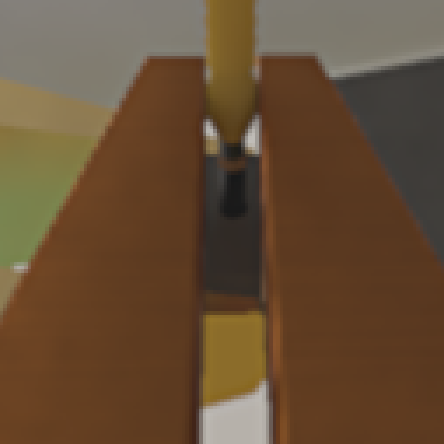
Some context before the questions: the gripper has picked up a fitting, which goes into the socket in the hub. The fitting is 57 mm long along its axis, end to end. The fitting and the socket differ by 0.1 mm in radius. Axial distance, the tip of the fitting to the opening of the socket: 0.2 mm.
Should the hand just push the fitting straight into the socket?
Yes. It's lined up and straight, so slide it straight in.

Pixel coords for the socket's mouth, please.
[233, 207]

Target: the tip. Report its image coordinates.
[232, 206]

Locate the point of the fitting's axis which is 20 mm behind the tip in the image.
[231, 80]

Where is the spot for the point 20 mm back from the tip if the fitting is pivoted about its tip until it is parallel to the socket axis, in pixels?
[230, 84]

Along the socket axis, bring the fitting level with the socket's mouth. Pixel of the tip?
[232, 207]

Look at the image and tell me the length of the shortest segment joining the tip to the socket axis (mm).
0
